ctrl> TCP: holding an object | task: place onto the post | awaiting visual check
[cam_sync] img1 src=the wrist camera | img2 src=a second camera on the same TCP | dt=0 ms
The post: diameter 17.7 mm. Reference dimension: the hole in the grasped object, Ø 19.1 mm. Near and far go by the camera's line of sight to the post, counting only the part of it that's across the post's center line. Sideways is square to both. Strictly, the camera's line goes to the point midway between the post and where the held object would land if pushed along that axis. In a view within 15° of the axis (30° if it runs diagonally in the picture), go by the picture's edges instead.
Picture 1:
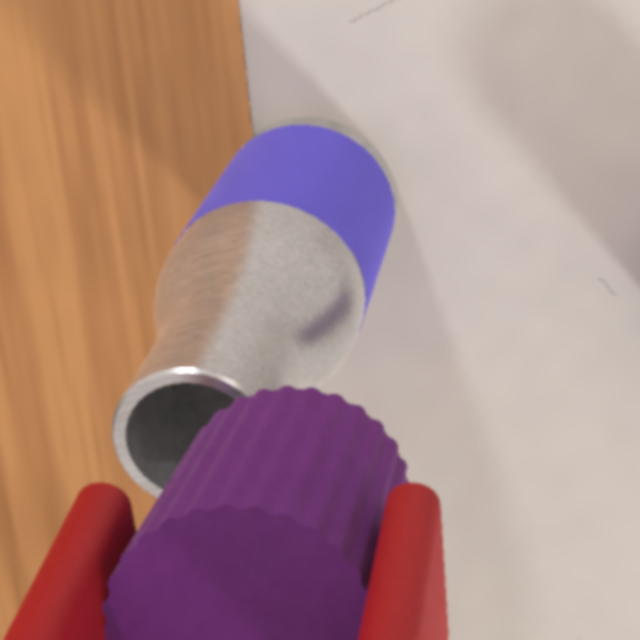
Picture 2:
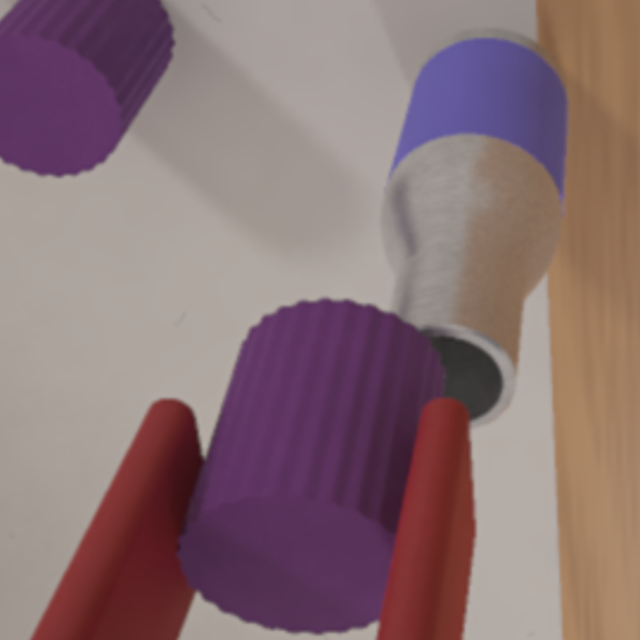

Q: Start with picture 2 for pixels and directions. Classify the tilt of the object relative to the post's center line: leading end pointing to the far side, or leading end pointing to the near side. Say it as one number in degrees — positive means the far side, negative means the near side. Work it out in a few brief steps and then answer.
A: If it were straight, the object would be seen about 42° from end-on
It's seen about 48° from end-on
Its back end leans 48 - 42 = 6° to the far side, so its leading end points to the near side
So: -6

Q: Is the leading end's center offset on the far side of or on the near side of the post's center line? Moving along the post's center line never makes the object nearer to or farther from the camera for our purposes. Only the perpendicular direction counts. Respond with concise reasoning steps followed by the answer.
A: Picture 2: leading end at [342, 371], post at [445, 381]
Picture 1: leading end at [297, 491], post at [192, 441]
Let g be the gap along the axis, d the offset away from picture 2's camera, and s the offset to the right in picture 2
s ≈ -12.3 mm
In picture 2 it looks 0.6 mm out along the axis: 0.66 g + 0.75 d + 0.04 s = 0.6
In picture 1 it looks 0.4 mm out along the axis: 0.56 g - 0.81 d + 0.2 s = 0.4
Solving: g = 3.2 mm, d = -1.3 mm
So: near side

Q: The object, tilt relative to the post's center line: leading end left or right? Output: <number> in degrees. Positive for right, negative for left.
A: -1

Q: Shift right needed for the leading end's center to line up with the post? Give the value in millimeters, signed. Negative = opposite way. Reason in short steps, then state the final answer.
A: Leading end at [342, 371], post at [445, 381]
Gap along the axis ≈ 3.2 mm
Pushed straight on, it lands at [347, 354]
Its miss has a component of 101.2 px left
Scale that way ≈ 8.21 px/mm
Offset = 101.2 / 8.21 = 12.3 mm
So: 12.3
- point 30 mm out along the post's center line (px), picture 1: [107, 614]
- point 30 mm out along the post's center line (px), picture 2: [413, 573]
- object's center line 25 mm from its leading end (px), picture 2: [302, 548]
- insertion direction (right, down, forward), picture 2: [0.00, -0.54, 0.84]
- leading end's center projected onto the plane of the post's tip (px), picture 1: [303, 475]
